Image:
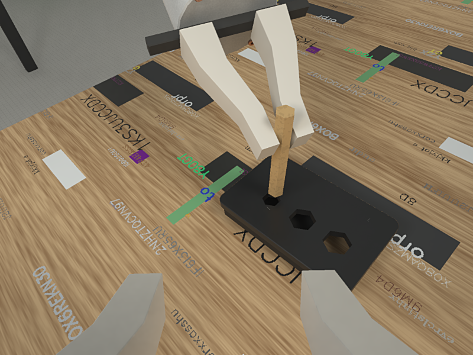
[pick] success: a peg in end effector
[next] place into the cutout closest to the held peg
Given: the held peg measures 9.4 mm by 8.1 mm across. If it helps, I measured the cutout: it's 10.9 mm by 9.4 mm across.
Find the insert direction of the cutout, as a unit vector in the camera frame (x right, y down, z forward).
[0.07, 0.67, 0.74]
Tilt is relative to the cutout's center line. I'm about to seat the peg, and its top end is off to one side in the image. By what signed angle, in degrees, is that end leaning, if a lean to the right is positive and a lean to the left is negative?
3.4°
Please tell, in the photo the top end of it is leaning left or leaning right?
right
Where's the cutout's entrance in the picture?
(271, 198)
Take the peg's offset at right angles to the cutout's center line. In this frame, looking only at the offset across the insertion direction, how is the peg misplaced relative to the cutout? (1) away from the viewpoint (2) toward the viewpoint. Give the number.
1
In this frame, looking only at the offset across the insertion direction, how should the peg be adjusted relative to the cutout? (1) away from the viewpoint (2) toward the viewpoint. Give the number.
2
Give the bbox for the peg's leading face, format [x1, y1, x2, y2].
[268, 184, 282, 197]
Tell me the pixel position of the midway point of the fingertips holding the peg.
(285, 146)
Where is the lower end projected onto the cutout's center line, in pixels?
(271, 192)
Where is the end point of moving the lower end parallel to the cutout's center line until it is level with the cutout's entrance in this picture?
(275, 196)
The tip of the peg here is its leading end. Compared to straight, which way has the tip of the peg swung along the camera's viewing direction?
Away from the camera
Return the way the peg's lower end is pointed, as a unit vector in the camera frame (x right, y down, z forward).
[0.02, 0.62, 0.78]
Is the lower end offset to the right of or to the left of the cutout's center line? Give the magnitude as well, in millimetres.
right, 2 mm
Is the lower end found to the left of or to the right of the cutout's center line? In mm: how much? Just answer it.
right, 2 mm
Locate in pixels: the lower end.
(275, 190)
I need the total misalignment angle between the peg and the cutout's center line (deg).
4.8°
